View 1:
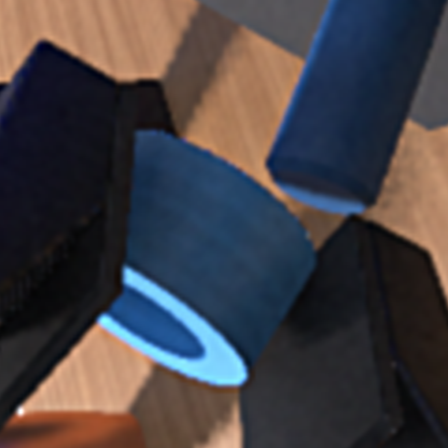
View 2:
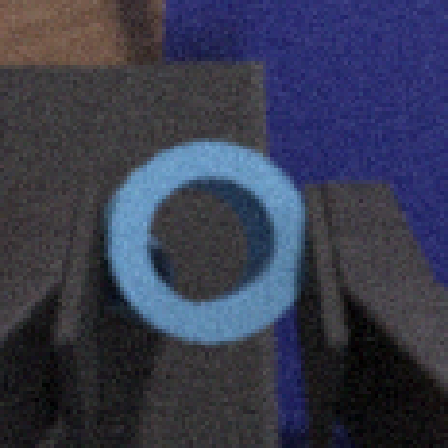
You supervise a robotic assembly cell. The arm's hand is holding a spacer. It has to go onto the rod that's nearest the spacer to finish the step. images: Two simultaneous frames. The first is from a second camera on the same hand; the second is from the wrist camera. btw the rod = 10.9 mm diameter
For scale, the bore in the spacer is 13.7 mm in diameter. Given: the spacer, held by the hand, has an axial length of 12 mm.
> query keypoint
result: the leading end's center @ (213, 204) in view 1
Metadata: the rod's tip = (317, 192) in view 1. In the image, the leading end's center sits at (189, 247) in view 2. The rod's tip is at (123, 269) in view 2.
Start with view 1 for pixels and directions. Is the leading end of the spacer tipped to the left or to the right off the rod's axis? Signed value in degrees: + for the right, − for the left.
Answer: 10
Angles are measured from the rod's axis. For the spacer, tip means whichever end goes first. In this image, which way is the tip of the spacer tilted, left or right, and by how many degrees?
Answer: Right, 10 degrees
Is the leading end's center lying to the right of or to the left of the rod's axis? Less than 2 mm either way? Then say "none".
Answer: left
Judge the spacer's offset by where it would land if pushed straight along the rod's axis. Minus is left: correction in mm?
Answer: 8.2 mm
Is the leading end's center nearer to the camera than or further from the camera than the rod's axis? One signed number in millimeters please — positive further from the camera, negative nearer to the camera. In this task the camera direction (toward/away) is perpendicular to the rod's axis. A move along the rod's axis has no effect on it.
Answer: -0.7
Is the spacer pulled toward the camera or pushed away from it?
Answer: pulled
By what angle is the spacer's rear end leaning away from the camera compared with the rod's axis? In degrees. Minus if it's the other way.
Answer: -6
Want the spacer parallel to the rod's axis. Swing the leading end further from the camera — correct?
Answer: no
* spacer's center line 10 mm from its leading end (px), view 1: (152, 293)
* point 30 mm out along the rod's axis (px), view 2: (98, 248)
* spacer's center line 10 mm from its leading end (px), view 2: (207, 242)
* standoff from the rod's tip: 4.8 mm
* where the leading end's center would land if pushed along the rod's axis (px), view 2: (190, 250)
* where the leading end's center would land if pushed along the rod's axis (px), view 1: (233, 157)
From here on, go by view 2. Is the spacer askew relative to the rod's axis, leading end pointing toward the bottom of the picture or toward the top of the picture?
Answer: up
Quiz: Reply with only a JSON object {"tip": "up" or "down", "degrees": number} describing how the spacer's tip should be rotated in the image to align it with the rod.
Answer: {"tip": "down", "degrees": 2}
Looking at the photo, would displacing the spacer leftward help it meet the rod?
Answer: Yes
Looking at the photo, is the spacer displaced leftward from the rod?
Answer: No
